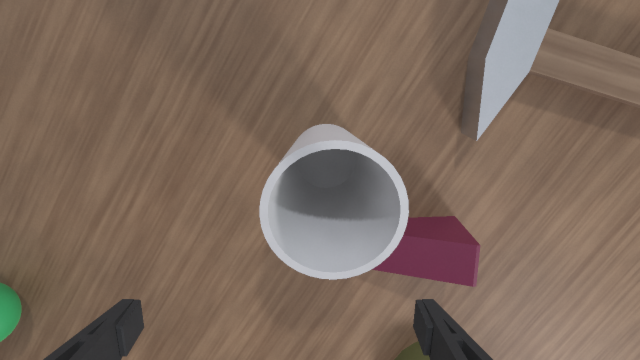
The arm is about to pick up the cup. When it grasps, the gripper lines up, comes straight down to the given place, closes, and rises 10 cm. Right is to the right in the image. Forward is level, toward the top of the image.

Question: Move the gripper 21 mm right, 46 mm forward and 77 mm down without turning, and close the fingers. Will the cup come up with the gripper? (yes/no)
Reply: yes

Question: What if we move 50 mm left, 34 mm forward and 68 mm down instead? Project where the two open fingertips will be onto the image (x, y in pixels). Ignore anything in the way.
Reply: (86, 172) and (287, 174)
